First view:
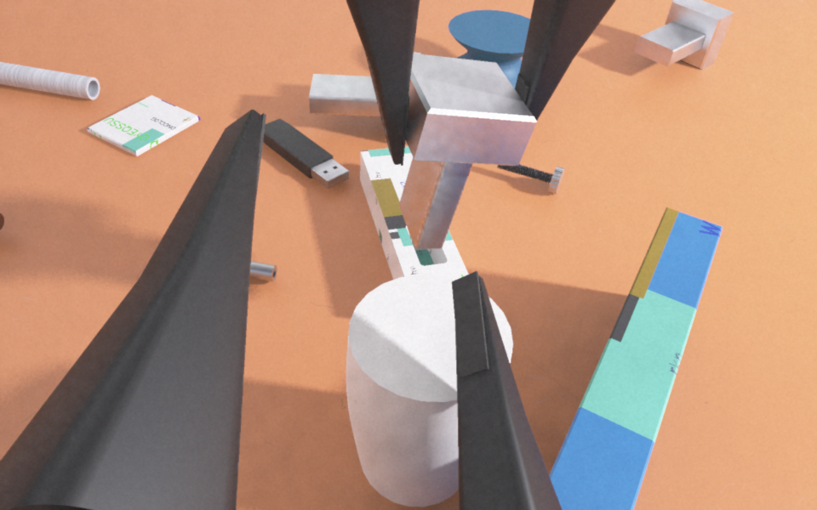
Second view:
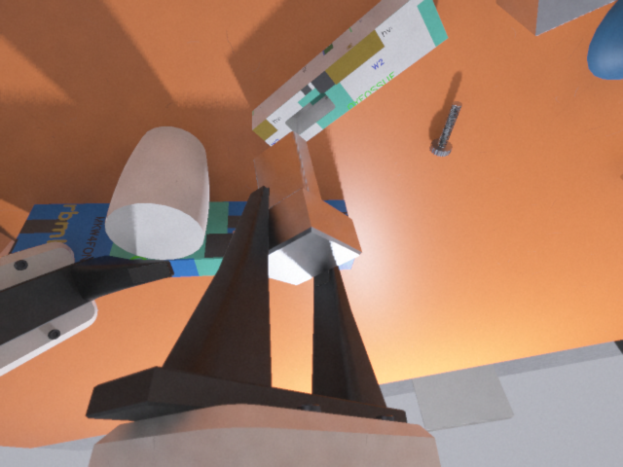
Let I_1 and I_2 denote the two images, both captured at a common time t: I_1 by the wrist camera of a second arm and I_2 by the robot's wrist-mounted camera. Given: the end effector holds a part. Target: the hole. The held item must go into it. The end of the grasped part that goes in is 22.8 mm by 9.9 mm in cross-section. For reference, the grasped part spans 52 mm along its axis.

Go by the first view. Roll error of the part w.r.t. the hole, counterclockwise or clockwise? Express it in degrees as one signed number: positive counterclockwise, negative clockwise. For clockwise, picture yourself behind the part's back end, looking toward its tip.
0
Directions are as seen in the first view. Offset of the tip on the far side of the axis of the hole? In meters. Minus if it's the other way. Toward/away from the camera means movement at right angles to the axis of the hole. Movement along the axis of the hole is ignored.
-0.015
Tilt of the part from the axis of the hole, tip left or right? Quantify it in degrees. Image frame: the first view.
left, 10 degrees
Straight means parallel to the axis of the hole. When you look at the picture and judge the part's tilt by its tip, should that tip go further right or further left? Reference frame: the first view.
The tip should go further right.
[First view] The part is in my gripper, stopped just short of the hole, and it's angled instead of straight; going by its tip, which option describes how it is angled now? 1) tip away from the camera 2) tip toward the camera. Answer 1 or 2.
2
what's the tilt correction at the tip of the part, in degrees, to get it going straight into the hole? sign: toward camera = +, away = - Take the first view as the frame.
-2°
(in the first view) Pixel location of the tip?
(420, 225)
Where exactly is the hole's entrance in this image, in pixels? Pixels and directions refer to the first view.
(426, 243)
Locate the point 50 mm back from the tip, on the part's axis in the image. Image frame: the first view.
(463, 91)
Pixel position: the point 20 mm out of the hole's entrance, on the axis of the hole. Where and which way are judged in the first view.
(430, 200)
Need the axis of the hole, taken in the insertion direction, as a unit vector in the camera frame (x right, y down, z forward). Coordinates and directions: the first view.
[-0.06, 0.73, 0.68]
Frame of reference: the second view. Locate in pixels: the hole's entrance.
(309, 114)
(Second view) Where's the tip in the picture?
(279, 151)
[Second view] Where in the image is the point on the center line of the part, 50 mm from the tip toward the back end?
(301, 256)
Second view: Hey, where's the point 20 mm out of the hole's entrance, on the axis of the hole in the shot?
(315, 141)
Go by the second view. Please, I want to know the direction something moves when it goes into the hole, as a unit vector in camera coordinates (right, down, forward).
[-0.11, -0.79, 0.61]
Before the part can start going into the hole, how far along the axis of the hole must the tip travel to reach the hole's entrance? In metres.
0.021 m
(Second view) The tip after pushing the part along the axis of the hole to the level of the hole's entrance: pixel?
(277, 121)
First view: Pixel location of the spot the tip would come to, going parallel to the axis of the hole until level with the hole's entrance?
(416, 271)
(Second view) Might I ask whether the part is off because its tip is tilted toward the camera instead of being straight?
Yes
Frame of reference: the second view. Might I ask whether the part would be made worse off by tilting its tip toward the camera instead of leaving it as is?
Yes
